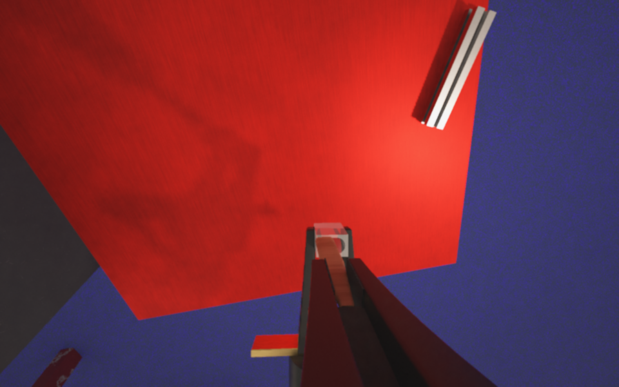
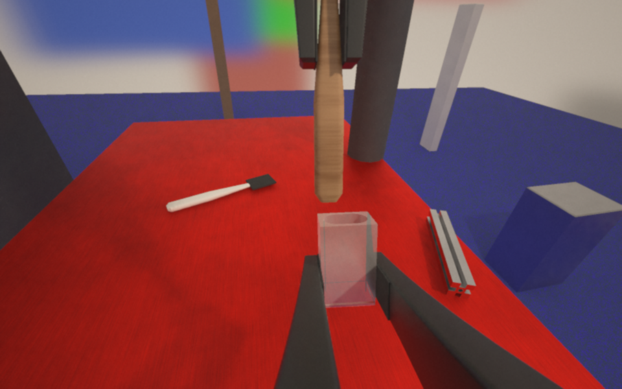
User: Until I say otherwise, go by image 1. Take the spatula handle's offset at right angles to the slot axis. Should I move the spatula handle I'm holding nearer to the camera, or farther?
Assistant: I should move it farther.
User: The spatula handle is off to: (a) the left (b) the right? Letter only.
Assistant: a
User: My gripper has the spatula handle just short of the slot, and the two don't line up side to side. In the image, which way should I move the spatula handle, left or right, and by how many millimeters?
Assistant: Right, 4.2 mm
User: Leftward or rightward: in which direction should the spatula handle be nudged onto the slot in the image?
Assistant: Rightward
